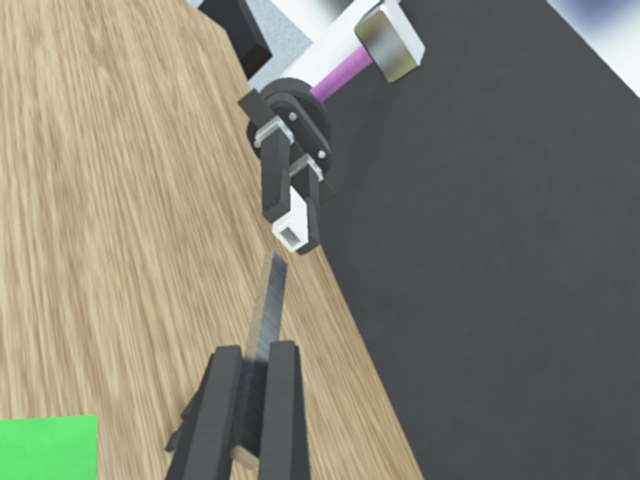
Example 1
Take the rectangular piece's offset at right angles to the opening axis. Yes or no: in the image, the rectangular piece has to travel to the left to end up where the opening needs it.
No
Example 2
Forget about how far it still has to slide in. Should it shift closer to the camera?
Yes
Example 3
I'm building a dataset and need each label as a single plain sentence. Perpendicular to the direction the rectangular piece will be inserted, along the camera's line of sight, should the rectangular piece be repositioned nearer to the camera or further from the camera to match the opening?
It should be repositioned nearer to the camera.
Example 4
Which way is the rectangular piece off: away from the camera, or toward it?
away
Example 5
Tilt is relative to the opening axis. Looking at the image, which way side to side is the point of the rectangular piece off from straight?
Right
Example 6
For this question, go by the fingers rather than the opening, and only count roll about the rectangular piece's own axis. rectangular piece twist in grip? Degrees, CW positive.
-31°
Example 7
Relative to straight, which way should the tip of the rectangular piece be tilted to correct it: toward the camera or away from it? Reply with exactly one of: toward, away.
away
